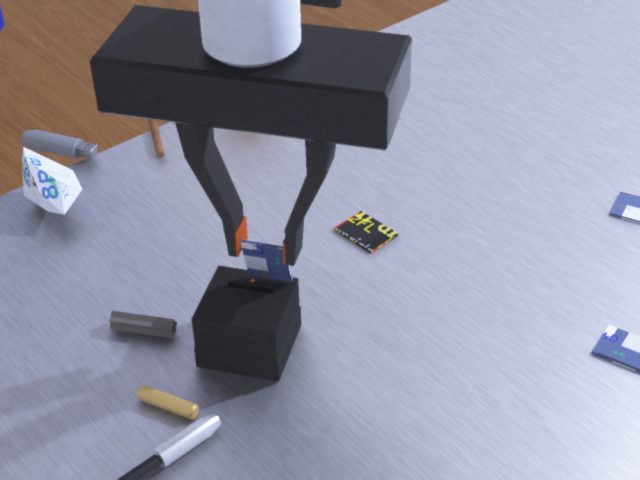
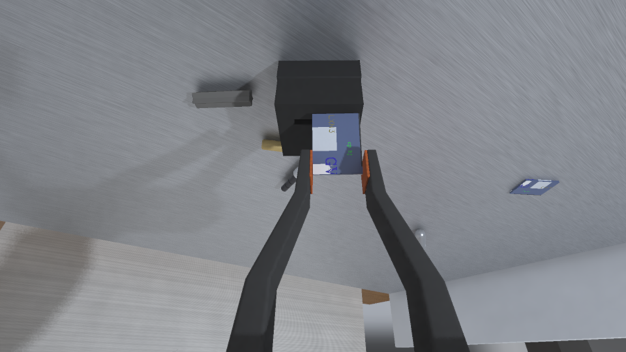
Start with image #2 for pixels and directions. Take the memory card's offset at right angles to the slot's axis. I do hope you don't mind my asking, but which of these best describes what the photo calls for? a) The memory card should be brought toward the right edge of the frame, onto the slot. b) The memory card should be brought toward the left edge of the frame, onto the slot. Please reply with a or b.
b
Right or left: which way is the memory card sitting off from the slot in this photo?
right
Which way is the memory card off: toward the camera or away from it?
Toward the camera, 7.7 mm.
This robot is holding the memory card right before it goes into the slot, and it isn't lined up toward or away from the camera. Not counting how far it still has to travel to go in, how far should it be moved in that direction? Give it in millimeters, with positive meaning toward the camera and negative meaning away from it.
-7.7 mm
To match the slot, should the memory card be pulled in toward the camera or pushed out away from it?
Pushed out
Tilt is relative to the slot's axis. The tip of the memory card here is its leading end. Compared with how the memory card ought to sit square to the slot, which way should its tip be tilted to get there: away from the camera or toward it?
Away from the camera
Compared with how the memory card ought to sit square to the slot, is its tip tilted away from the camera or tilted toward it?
Toward it
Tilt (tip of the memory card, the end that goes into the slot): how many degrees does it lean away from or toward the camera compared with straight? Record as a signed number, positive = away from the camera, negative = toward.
-18°
